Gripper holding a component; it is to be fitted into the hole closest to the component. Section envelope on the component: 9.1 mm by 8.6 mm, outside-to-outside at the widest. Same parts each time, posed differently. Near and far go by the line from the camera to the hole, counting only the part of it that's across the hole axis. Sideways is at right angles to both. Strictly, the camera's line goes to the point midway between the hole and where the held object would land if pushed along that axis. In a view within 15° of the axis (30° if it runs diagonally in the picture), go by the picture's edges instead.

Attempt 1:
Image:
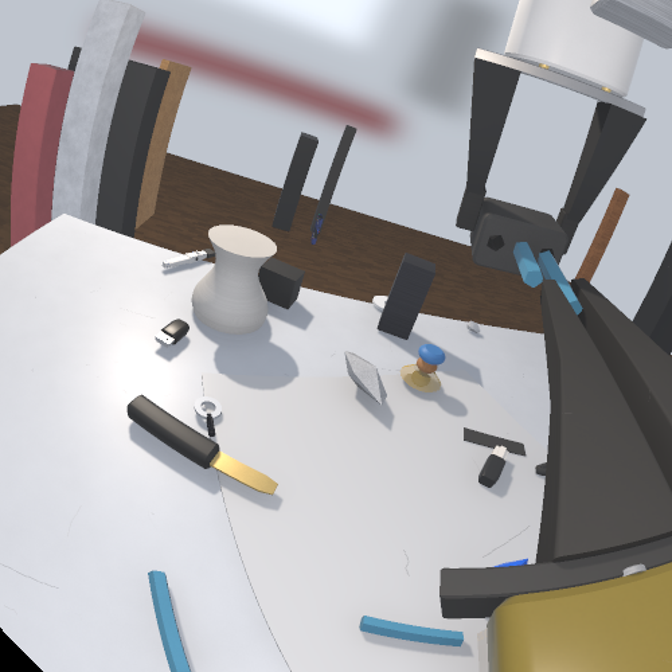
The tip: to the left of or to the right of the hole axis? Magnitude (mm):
Left, 1.2 mm
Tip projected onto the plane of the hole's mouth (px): (543, 254)

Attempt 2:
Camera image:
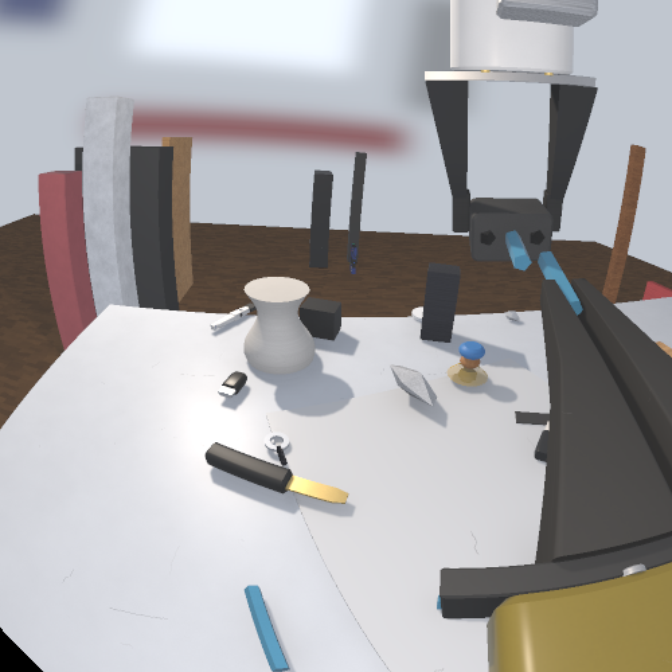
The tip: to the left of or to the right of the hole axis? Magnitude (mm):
Left, 1.2 mm
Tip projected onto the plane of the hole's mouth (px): (536, 241)

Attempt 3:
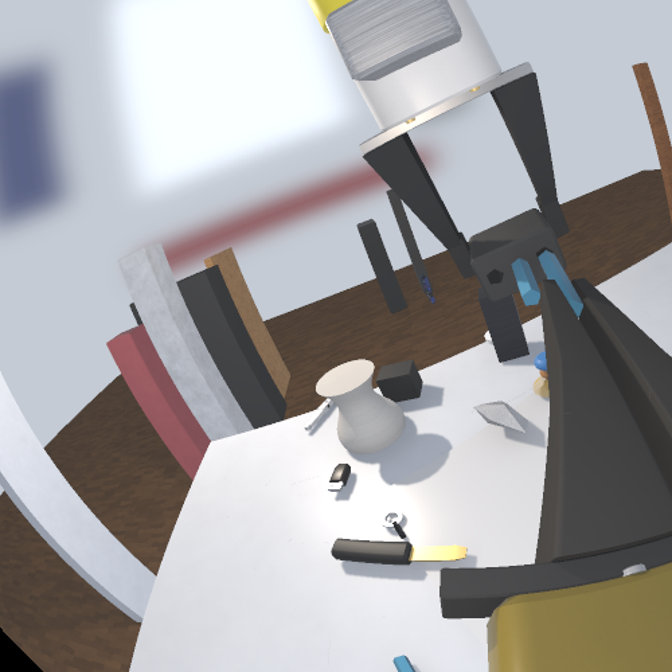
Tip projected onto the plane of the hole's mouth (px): (544, 255)

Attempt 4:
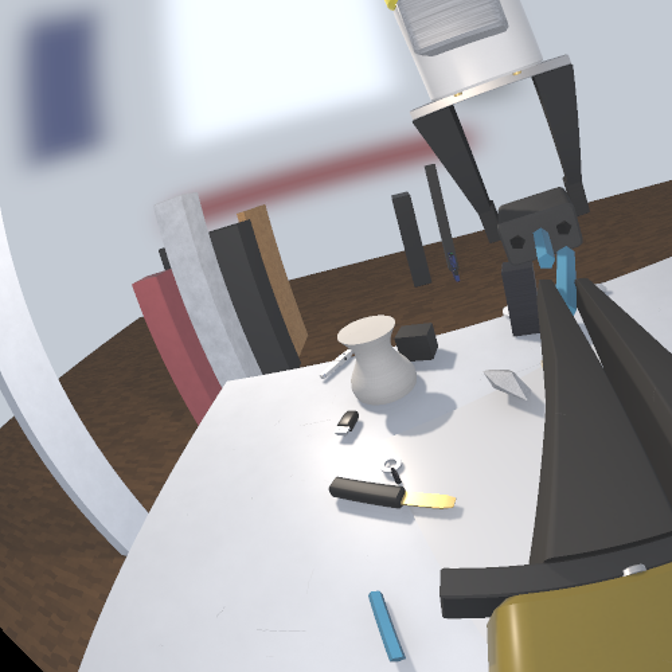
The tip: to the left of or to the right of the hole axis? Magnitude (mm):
Left, 3.7 mm
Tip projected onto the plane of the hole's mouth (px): (558, 232)

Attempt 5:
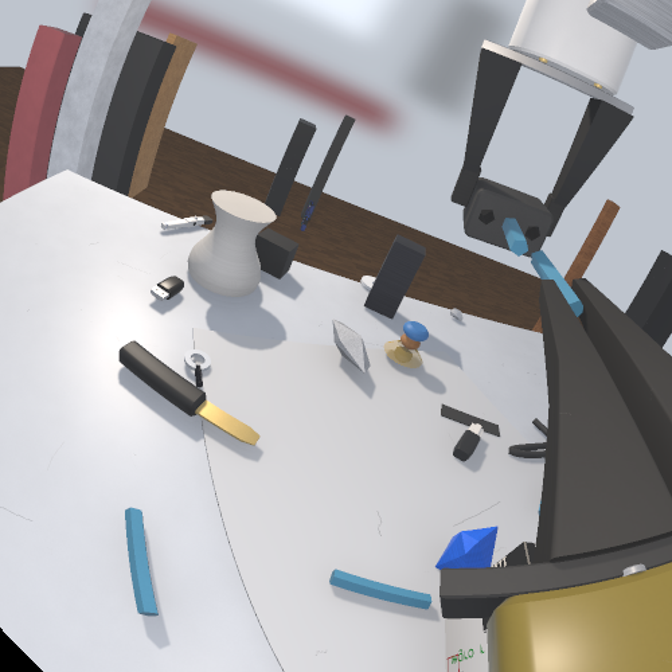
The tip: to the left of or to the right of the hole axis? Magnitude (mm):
Left, 3.6 mm
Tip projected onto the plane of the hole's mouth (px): (529, 239)

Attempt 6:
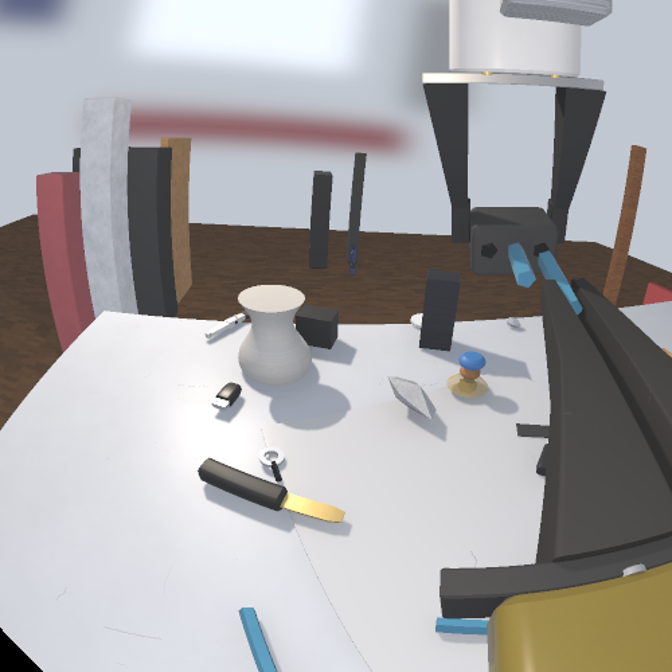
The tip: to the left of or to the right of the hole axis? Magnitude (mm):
0.0 mm
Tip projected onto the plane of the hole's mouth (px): (541, 250)

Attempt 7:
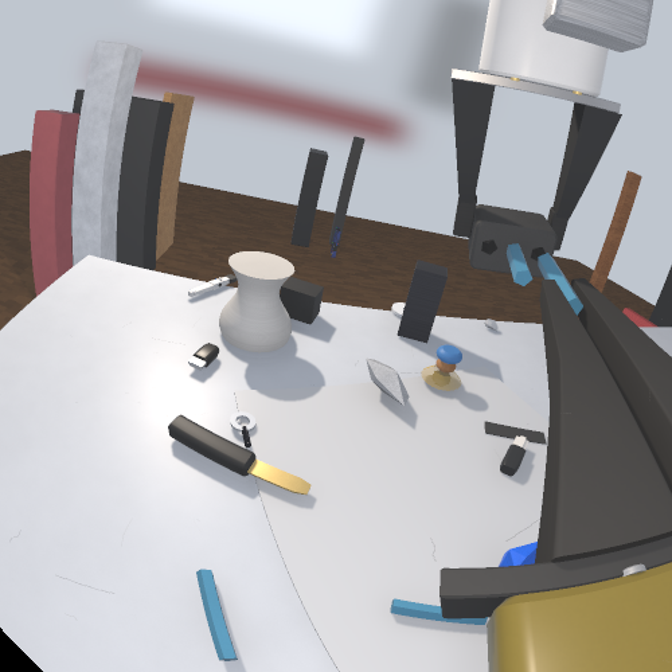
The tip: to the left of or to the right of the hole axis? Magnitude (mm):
Right, 1.8 mm
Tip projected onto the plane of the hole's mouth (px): (538, 247)

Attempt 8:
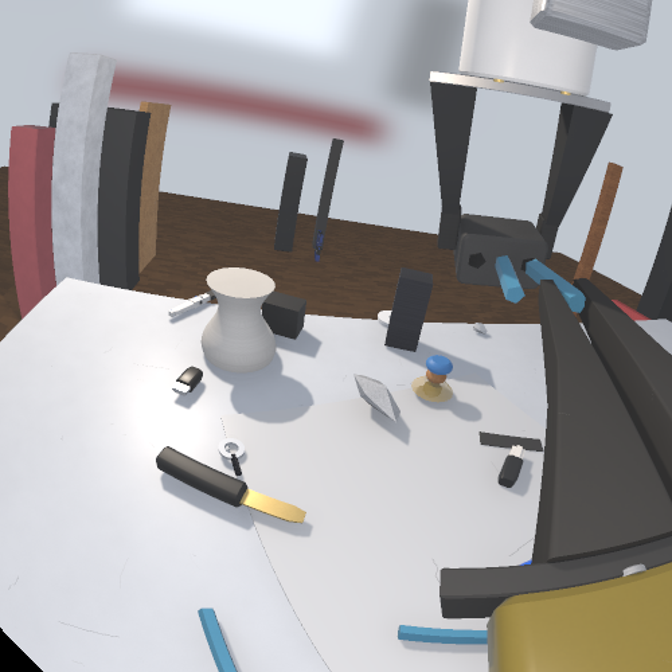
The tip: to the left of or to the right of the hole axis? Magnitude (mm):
Right, 1.4 mm
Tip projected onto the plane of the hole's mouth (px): (529, 261)
